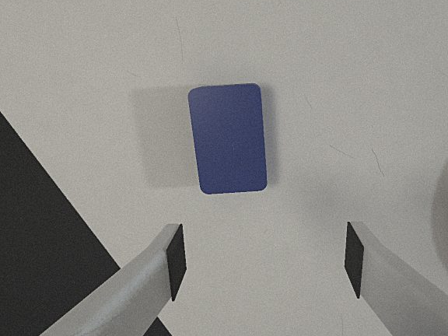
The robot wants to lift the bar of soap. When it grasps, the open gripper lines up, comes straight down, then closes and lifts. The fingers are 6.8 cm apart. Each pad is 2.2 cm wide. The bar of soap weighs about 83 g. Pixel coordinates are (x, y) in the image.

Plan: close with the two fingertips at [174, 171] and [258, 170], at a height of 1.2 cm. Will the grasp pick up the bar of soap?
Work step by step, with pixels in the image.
Way in: a finger hits the bar of soap at [258, 187].
Answer: No
